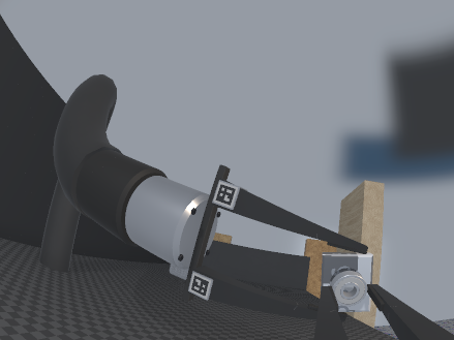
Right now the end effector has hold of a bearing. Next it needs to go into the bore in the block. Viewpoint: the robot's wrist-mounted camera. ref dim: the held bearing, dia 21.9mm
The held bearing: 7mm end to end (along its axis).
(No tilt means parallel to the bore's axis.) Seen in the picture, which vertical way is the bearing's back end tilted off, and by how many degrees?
Down, 10°
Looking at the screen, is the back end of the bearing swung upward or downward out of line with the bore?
downward
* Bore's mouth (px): (346, 283)
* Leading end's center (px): (347, 286)
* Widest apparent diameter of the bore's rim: 34 px
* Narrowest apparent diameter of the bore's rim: 31 px
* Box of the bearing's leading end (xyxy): [330, 270, 364, 301]
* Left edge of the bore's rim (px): (329, 284)
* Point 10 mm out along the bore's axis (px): (348, 287)
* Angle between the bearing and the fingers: 0°
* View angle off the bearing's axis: 27°
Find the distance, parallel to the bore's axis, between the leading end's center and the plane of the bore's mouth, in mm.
Unclear from nearly end-on: roughly 0 to 17 mm. A side view would help.
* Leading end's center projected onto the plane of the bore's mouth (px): (346, 284)
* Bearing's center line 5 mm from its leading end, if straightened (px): (348, 288)
